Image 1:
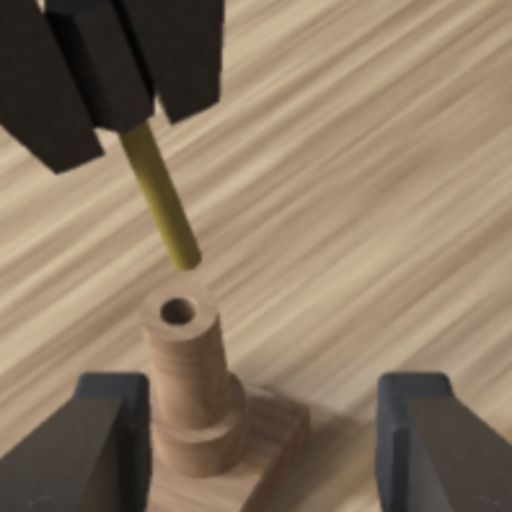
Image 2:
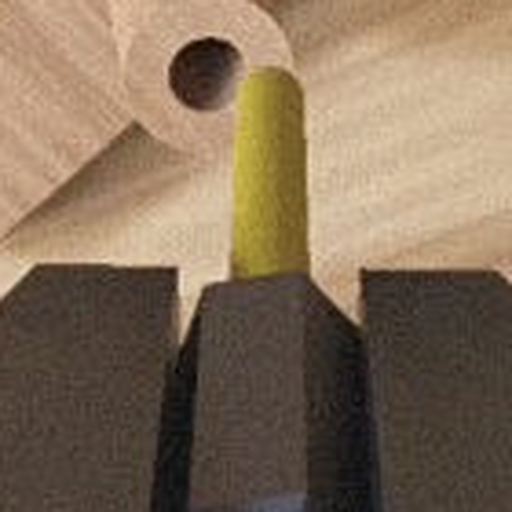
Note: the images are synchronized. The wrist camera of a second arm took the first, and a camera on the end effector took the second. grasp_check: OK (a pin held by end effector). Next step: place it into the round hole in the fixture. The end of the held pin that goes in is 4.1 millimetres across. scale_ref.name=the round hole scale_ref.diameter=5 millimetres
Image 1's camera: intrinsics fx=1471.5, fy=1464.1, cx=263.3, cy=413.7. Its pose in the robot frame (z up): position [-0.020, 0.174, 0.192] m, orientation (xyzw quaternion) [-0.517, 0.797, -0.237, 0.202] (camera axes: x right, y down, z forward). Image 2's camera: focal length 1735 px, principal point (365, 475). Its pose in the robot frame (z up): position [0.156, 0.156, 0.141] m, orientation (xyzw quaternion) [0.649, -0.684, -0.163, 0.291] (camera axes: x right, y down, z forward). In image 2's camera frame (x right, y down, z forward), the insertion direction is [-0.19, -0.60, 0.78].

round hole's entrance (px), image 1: (178, 310)
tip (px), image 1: (187, 259)
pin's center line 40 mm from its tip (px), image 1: (92, 32)
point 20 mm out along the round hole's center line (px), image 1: (159, 209)
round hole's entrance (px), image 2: (209, 75)
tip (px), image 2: (270, 98)
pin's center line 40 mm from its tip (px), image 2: (267, 498)
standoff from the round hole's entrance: 7 mm
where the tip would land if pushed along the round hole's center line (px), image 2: (253, 47)
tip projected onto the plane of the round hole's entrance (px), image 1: (194, 295)
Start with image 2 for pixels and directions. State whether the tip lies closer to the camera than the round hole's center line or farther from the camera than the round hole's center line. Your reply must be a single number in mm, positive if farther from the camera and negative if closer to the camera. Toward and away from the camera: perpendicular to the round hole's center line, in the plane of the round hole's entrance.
-1
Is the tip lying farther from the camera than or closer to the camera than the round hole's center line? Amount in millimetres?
closer, 1 mm
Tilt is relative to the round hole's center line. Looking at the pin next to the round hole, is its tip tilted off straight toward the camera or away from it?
Its tip is tilted off away from the camera.
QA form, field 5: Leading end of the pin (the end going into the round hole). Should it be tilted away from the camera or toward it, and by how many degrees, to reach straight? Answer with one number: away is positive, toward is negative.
-4°
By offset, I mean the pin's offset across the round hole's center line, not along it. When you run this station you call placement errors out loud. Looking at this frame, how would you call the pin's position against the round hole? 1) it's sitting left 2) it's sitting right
2
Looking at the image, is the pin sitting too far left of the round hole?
No
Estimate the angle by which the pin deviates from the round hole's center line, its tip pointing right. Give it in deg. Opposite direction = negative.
8
